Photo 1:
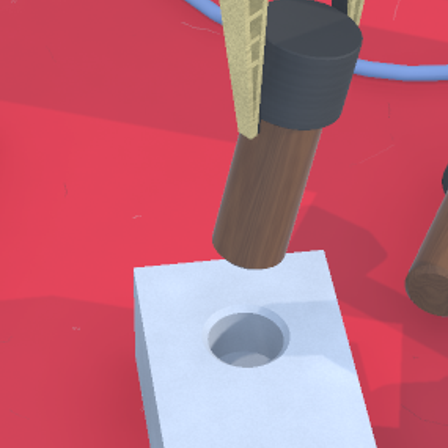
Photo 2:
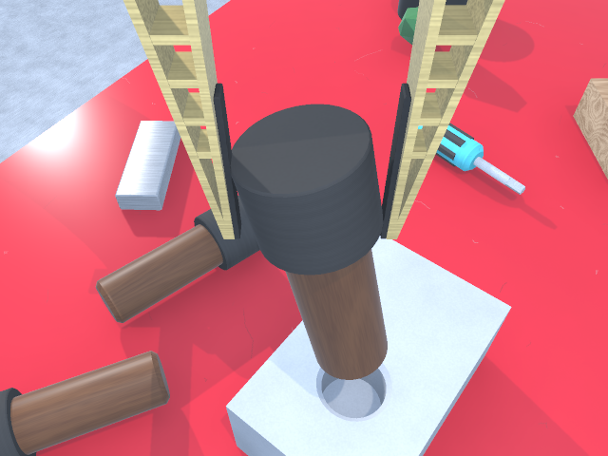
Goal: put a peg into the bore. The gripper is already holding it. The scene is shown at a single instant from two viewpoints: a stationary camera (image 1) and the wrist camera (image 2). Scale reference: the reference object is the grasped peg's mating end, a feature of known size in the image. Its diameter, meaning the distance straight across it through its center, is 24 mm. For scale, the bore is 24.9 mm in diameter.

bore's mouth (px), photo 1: (245, 335)
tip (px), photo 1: (247, 249)
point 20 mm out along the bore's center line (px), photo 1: (247, 292)
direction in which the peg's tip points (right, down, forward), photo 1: [-0.15, 0.76, 0.63]
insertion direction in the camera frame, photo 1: [0.04, 0.72, 0.70]
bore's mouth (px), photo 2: (354, 383)
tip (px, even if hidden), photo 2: (351, 349)
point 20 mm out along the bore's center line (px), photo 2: (358, 359)
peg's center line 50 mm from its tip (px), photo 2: (325, 249)
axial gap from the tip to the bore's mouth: 34.3 mm
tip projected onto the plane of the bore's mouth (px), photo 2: (345, 392)
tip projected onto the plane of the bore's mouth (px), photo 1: (245, 324)
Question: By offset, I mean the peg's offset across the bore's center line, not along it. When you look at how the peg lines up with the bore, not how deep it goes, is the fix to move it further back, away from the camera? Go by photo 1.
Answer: No
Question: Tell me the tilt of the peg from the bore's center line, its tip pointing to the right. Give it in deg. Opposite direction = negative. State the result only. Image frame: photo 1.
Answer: -11
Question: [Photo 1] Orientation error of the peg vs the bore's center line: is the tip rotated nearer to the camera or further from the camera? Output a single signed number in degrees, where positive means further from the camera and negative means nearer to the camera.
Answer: -6
